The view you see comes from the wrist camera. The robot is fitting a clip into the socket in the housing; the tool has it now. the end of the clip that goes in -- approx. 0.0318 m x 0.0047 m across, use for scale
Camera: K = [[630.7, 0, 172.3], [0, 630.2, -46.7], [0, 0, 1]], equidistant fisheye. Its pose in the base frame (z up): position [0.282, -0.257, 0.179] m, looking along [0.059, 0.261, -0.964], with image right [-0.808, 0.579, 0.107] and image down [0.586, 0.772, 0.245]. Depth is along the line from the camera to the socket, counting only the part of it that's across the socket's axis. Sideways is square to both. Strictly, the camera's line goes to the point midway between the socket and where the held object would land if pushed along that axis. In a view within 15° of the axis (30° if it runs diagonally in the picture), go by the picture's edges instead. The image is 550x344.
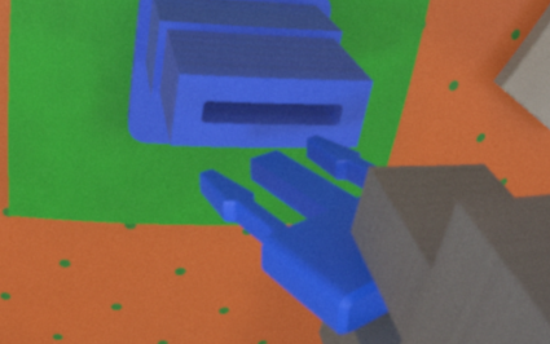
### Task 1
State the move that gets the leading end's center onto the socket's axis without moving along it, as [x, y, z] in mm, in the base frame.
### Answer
[-6.6, 1.3, 0.0]

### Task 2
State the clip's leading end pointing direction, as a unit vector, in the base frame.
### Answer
[0.35, -0.10, -0.93]

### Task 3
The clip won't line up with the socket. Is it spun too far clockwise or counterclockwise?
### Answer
It's spun 8° too far counterclockwise.

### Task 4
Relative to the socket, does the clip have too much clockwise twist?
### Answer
No.

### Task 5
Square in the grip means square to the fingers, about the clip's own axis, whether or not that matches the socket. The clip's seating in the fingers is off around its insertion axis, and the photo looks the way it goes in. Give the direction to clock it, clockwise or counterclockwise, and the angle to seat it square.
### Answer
clockwise, 7°

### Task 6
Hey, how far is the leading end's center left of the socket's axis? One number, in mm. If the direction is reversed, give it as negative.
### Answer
6.7

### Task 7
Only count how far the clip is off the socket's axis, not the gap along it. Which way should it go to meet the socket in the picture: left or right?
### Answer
Right

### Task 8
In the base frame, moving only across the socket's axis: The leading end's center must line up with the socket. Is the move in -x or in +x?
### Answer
-x

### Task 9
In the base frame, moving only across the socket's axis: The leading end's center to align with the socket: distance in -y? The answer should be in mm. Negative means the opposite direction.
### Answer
-1.3

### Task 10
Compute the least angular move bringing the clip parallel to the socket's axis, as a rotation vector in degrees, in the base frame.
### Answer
[6, 20, 0]
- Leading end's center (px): [262, 163]
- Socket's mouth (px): [274, 114]
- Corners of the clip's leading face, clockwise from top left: [199, 172], [318, 134], [318, 153], [200, 193]
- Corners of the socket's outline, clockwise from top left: [203, 100], [343, 104], [338, 125], [200, 122]
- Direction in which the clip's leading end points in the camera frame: [-0.44, -0.10, 0.89]
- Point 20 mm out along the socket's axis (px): [299, 162]
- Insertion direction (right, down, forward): [-0.11, -0.24, 0.96]

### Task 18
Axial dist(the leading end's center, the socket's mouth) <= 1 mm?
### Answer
No
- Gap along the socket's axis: 15.1 mm
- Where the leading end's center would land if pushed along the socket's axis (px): [246, 126]
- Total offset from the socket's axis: 6.7 mm
